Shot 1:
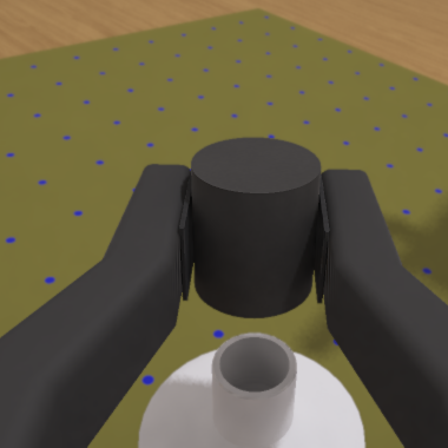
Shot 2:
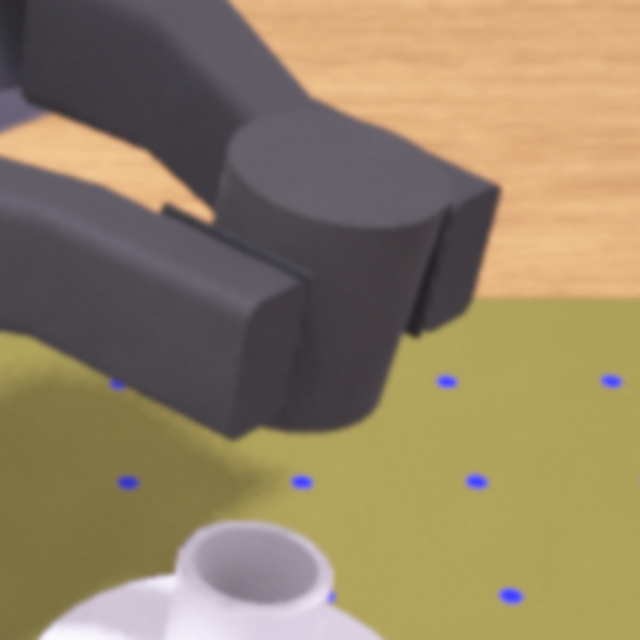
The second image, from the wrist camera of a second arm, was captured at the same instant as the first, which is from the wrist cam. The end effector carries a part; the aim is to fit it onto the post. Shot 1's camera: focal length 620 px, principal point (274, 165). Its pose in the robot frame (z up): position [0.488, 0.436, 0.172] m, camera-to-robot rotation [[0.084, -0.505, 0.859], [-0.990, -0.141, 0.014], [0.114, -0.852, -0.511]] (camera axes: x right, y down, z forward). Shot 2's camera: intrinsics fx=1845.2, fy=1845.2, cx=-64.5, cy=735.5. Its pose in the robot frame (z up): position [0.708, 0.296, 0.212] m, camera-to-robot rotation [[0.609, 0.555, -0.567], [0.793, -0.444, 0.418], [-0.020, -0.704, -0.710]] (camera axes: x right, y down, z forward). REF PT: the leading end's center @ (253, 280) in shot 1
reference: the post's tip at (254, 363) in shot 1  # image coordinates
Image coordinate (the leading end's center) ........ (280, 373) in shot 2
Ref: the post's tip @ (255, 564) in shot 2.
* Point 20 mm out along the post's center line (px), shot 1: (256, 297)
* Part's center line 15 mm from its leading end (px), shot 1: (254, 217)
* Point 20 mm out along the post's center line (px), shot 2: (282, 432)
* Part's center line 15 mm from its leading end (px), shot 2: (312, 263)
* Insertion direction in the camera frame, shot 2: [-0.04, 0.73, 0.68]
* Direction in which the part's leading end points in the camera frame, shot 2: [-0.10, 0.69, 0.72]
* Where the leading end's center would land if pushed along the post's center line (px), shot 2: (245, 553)
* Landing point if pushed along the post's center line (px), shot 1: (250, 371)
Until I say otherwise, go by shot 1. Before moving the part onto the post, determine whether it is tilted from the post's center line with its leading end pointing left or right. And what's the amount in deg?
0°
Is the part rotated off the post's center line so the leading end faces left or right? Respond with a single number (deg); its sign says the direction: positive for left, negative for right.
0
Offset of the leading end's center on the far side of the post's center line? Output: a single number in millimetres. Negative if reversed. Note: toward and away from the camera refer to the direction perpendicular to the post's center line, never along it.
-2.3
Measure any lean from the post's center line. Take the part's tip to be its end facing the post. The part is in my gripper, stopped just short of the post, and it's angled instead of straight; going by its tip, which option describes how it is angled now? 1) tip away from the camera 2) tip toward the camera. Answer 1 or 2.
2
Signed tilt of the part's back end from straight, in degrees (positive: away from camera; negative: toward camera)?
+5°
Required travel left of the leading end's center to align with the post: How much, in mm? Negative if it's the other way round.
-0.8
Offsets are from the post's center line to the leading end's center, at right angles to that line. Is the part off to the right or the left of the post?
It's off to the left.
